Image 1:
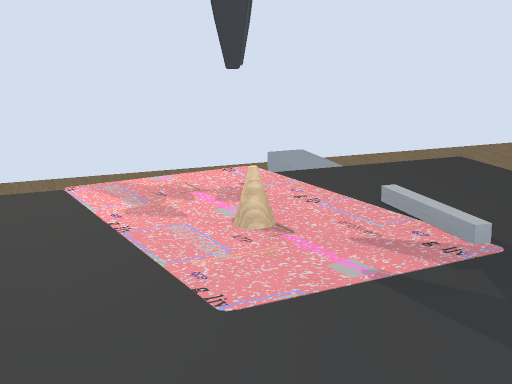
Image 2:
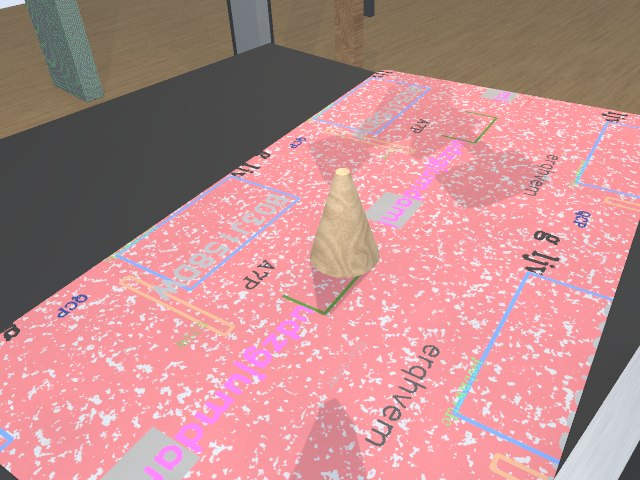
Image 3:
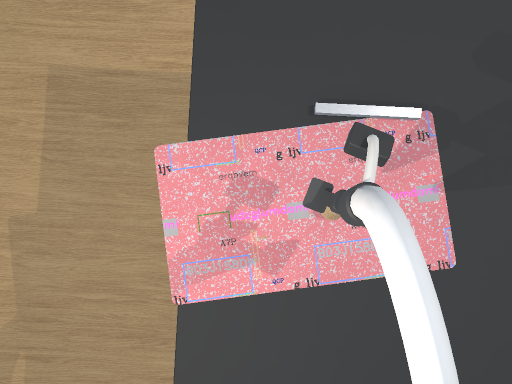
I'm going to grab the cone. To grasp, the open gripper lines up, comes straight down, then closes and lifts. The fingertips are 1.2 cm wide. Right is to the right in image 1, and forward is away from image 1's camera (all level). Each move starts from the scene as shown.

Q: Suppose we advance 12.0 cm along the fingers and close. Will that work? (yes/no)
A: no

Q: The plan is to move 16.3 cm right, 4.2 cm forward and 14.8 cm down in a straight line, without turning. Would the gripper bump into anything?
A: Yes

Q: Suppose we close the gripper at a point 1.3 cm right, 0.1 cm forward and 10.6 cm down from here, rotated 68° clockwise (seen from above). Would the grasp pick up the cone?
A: Yes.

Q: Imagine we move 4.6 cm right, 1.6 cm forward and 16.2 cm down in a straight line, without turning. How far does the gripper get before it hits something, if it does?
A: About 16.3 cm

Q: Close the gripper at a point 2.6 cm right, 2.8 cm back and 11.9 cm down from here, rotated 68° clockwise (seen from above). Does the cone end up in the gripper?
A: No

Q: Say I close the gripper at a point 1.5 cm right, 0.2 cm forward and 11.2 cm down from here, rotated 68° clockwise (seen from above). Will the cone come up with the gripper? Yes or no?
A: Yes
